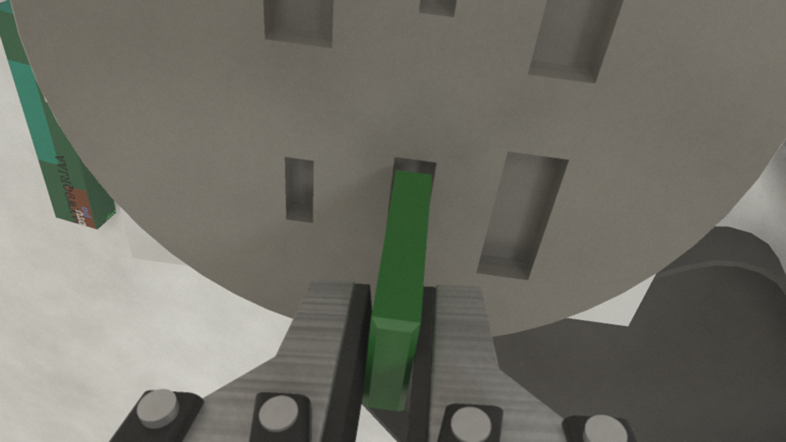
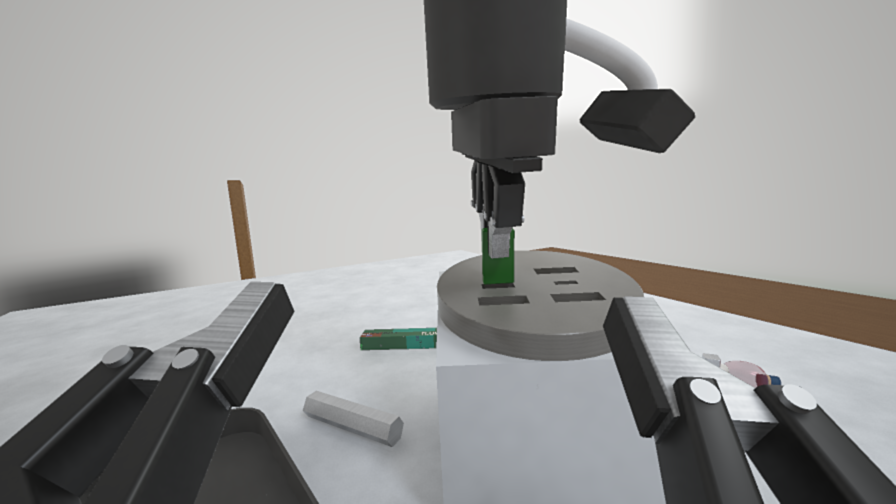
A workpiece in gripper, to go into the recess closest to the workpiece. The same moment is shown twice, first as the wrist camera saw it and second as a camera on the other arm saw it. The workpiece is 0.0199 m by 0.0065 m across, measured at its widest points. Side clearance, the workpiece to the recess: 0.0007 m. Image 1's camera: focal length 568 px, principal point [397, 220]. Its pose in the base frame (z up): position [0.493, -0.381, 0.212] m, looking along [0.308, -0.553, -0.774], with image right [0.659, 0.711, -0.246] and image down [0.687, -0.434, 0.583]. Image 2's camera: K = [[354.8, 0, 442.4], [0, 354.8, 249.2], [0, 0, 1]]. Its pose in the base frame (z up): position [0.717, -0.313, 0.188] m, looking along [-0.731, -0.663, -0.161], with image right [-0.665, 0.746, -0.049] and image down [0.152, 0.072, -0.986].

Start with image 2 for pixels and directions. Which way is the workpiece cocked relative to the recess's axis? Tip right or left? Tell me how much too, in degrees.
Right, 0.4°
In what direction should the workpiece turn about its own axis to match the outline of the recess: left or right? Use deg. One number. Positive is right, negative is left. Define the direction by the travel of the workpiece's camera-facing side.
0.0
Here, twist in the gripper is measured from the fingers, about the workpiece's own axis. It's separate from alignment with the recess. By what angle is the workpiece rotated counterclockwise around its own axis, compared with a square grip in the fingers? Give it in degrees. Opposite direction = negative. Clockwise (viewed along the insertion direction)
-7.6
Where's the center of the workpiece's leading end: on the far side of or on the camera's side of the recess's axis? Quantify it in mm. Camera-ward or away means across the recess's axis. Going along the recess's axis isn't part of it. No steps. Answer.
0 mm
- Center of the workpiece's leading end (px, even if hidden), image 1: [408, 213]
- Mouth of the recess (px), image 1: [408, 206]
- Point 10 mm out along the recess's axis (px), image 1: [404, 239]
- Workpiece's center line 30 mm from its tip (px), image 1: [392, 335]
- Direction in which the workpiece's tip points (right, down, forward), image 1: [0.09, -0.62, 0.78]
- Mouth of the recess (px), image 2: [498, 285]
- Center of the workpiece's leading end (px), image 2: [498, 282]
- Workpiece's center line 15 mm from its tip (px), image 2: [498, 260]
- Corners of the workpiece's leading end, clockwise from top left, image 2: [484, 281], [511, 280], [512, 283], [484, 284]
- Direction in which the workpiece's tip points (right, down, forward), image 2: [0.06, 0.95, 0.32]
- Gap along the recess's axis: 2 mm
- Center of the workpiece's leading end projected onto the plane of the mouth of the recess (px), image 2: [498, 285]
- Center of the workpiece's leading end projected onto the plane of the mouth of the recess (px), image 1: [408, 205]
